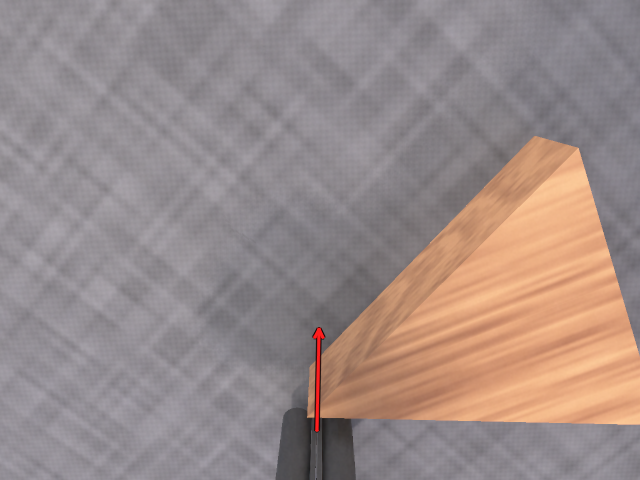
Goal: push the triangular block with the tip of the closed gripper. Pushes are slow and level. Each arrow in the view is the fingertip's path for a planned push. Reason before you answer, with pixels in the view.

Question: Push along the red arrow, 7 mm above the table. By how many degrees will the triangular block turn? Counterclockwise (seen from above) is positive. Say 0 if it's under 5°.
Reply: Center of mass: [495, 318]
Path: [316, 430] to [319, 329]
Looking along the push, its line passes 45 mm left of the center of mass.
Pushing on the left turns it clockwise.
Answer: -23
